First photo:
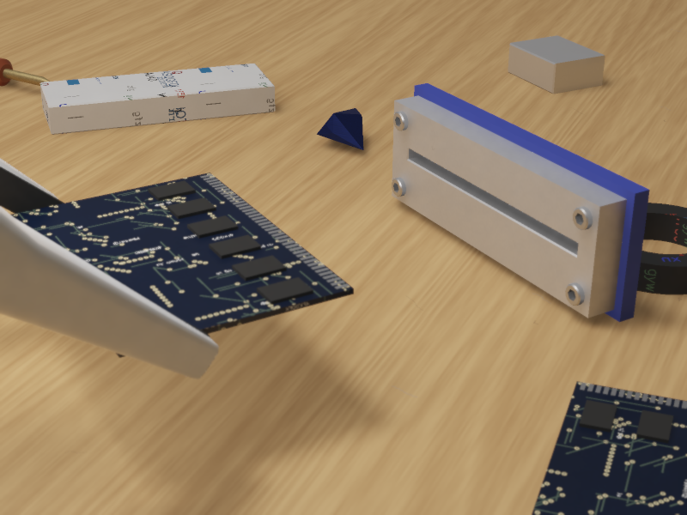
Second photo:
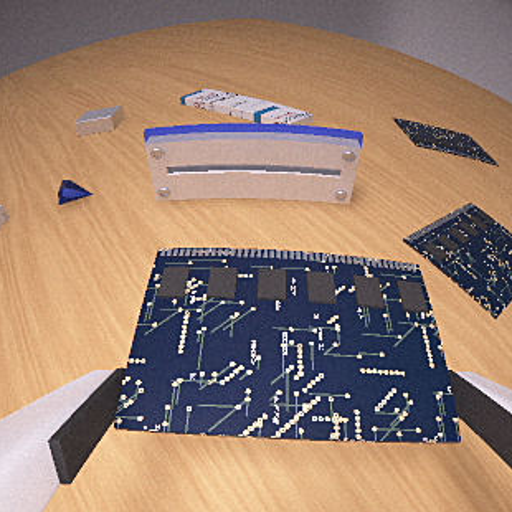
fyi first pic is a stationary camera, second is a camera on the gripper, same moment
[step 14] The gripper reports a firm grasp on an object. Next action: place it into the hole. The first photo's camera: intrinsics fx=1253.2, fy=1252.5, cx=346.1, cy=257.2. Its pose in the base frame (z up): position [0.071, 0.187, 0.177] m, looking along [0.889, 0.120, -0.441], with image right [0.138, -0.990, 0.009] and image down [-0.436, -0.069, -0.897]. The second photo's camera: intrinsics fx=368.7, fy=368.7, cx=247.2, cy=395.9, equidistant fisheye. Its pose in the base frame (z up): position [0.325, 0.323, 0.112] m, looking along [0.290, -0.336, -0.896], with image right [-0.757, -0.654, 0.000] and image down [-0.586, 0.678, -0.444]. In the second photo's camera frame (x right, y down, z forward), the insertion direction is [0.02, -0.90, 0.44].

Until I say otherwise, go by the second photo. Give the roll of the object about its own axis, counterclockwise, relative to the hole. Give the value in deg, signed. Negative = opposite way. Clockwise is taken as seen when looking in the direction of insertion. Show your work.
Across its leading end, its midline runs from x=164, y=249 to x=412, y=265
Matched to the hole, that would run from x=164, y=249 to x=412, y=265
So it's rolled about 0°
Final answer: 0
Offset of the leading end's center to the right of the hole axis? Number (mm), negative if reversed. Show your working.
Leading end at x=292, y=252, hole at x=254, y=168
Gap along the axis ≈ 81.0 mm
Pushed straight in, it lands at x=281, y=145
Its miss has a component of 28.0 px right
Scale that way ≈ 2.09 px/mm
Offset = 28.0 / 2.09 = 13.4 mm
Final answer: 13.4
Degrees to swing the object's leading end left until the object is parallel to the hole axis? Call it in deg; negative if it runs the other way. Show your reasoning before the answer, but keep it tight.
Leading end at x=292, y=252
50 mm back along its center line: x=295, y=397
If it were straight, that would be at x=301, y=396
The difference has a component of 5.8 px left
At about 4.23 px/mm, that's 5.8 / 4.23 = 1.4 mm
Its rear end leans asin(1.4 / 50) = 2° that way, so its leading end points right
Final answer: 2
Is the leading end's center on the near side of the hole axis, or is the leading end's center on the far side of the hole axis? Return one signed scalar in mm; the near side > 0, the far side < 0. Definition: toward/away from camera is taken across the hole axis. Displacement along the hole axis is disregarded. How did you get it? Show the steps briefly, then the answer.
The second photo: leading end at x=292, y=252, hole at x=254, y=168
The first photo: leading end at x=275, y=227, hole at x=485, y=197
Let g be the gap along the axis, d the offset away from the second photo's camera, and s the offset to the right in the second photo
s ≈ 13.4 mm
In the second photo it looks 26.0 mm out along the axis: 0.47 g + 0.88 d - 0.07 s = 26.0
In the first photo it looks 56.3 mm out along the axis: 0.82 g + 0.24 d - 0.52 s = 56.3
Solving: g = 80.8 mm, d = -12.6 mm
Final answer: 12.6
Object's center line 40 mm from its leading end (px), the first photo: x=135, y=260
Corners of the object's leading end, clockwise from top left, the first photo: x=213, y=174, x=350, y=284, x=350, y=290, x=213, y=179
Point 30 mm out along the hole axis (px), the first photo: x=405, y=217
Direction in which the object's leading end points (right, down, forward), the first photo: [0.87, -0.22, 0.45]
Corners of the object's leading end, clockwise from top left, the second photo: x=164, y=247, x=413, y=263, x=411, y=266, x=165, y=251
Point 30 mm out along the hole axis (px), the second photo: x=253, y=199
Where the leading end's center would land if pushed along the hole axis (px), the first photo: x=513, y=169
